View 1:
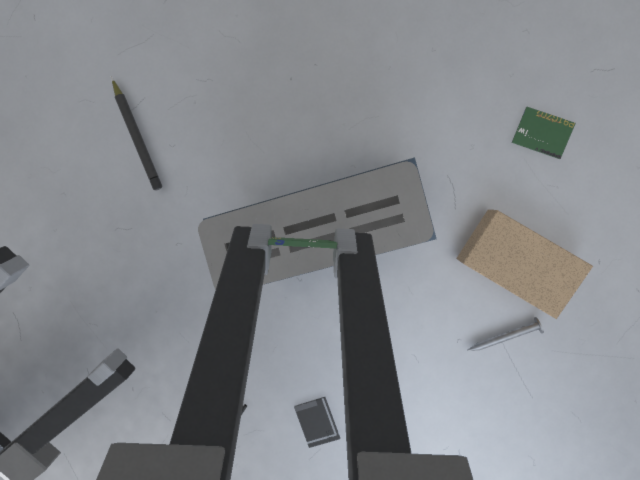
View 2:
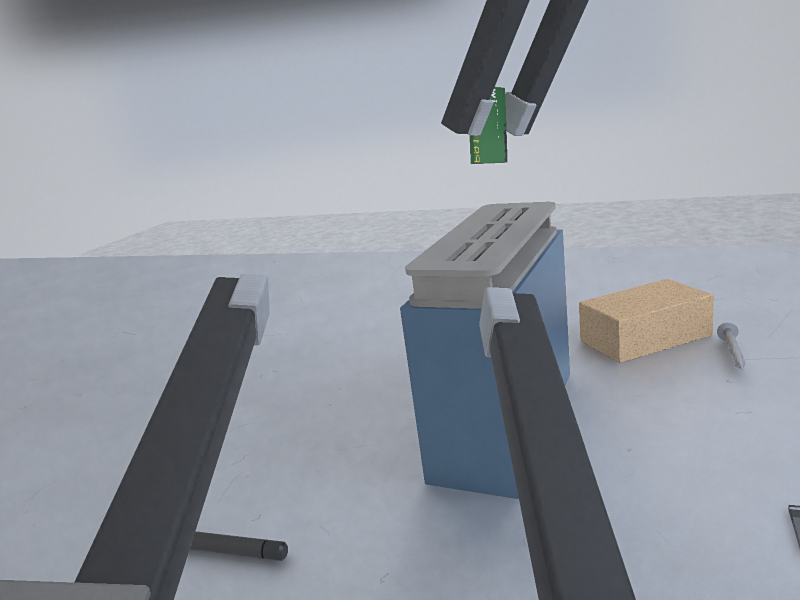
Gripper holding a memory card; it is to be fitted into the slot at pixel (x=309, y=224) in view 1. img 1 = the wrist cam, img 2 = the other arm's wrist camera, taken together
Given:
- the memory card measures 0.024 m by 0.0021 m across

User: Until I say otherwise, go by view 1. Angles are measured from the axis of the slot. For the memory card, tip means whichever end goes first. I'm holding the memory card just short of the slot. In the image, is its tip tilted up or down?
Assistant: Down

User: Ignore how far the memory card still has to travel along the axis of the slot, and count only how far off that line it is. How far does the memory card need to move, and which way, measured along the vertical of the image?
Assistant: 6 mm toward the top

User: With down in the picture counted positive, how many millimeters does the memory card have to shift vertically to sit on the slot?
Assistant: -6 mm

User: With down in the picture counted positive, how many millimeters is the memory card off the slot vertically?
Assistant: 6 mm

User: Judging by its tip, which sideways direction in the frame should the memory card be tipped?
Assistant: Right

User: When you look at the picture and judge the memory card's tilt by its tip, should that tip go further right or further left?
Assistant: The tip should go further right.

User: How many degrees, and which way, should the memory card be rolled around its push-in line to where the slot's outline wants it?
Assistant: 19° counterclockwise.

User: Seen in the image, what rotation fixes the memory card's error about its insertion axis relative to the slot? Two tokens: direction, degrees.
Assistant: anticlockwise 19

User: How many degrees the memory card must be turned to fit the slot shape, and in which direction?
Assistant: 19° counterclockwise

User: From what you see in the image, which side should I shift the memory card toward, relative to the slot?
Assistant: The left

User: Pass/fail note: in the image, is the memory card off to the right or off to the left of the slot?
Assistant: Off to the right
